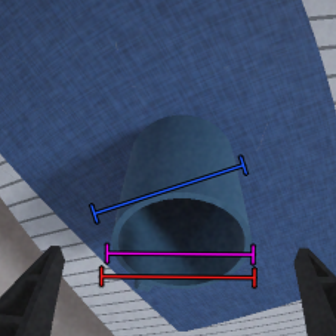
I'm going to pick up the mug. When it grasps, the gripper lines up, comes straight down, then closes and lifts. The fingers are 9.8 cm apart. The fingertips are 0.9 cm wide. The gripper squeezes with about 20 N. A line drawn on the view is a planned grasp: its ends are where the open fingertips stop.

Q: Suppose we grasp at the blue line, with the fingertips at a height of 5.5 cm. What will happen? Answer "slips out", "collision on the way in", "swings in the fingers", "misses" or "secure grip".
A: secure grip
